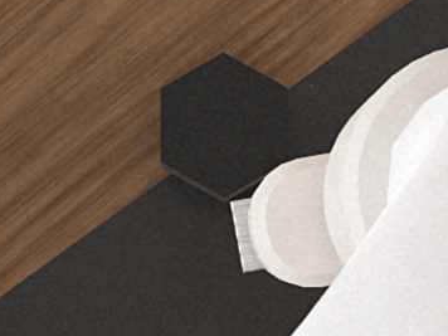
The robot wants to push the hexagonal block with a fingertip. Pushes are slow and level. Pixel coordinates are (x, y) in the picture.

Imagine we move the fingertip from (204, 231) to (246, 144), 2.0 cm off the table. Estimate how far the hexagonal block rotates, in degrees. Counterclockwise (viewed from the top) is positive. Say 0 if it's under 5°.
41
